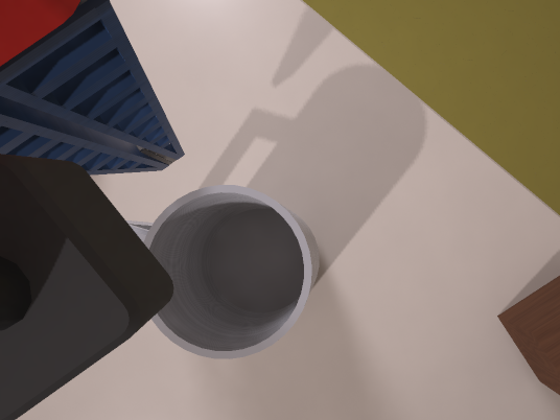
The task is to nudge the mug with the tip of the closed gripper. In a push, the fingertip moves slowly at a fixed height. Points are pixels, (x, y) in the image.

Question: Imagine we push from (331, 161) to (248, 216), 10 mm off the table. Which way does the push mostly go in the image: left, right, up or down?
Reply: left

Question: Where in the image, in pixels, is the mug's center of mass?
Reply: (240, 260)

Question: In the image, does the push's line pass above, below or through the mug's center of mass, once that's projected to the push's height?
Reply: Above it

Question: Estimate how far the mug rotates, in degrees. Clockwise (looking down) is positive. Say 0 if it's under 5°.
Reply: -32
